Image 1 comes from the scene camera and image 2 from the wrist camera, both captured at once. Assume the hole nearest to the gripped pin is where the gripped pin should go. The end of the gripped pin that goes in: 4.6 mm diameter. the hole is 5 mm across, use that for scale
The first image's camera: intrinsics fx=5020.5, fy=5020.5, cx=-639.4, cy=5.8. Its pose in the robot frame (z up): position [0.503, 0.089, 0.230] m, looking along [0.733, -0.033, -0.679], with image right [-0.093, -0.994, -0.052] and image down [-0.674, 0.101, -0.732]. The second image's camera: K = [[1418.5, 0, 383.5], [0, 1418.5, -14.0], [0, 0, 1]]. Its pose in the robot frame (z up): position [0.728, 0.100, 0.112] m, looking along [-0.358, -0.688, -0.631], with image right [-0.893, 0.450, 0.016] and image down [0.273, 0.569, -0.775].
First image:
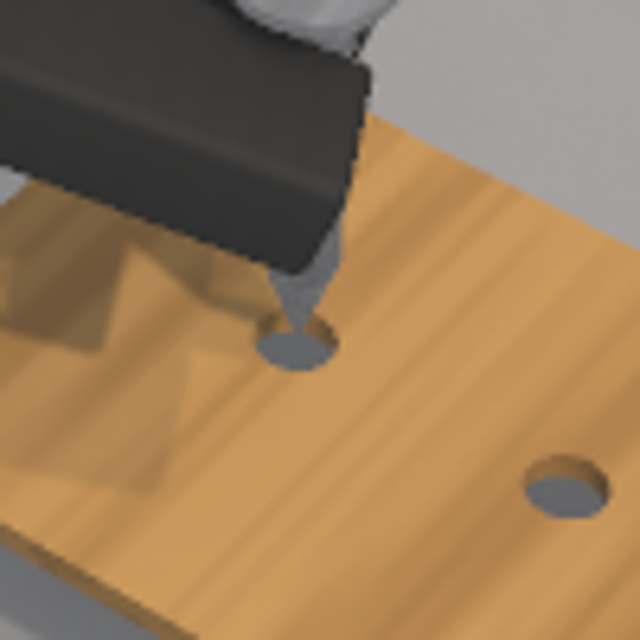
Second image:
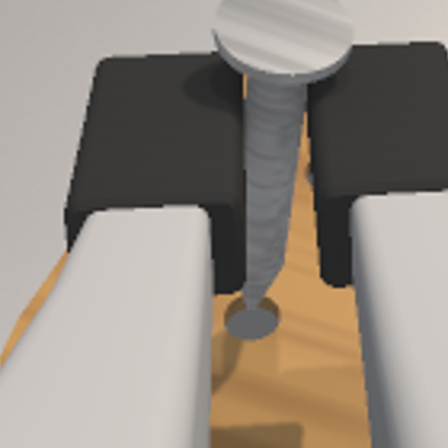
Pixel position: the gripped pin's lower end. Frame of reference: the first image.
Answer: [297, 327]
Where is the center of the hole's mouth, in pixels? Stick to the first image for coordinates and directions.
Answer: [295, 340]
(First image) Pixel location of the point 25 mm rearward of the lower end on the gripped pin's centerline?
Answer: [311, 51]
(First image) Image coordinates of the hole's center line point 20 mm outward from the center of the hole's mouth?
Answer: [322, 96]
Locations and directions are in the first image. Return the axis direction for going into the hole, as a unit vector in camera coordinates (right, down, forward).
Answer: [0.05, 0.73, 0.68]
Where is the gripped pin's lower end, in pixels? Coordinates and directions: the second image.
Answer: [251, 308]
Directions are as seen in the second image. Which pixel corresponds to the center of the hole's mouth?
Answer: [252, 316]
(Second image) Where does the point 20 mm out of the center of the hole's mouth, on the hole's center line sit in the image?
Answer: [241, 155]
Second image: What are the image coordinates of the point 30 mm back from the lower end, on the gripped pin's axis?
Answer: [280, 56]
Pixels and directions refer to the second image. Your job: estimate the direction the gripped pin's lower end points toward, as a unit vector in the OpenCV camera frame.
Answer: [-0.13, 0.76, 0.64]
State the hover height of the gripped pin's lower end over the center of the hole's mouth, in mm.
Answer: 1.1 mm
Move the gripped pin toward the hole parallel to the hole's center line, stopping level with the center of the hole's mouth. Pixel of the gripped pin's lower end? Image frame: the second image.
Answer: [251, 316]
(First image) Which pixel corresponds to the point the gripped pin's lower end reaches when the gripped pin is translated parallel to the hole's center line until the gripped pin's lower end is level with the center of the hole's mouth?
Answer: [296, 340]
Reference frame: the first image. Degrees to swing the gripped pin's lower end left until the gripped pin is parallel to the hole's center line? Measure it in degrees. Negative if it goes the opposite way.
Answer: 2
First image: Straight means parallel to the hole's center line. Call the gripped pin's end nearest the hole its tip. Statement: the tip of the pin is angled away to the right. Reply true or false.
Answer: true
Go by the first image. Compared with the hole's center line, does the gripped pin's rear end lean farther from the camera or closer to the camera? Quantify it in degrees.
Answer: Closer, 6°
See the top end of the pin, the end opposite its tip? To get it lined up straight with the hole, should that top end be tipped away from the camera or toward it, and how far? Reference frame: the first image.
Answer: Away from the camera, 6 degrees.
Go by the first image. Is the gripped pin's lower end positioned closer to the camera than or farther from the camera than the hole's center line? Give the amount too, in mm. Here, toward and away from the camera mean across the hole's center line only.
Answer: 0.0 mm
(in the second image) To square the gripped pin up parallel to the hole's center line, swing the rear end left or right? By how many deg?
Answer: Left, 6°
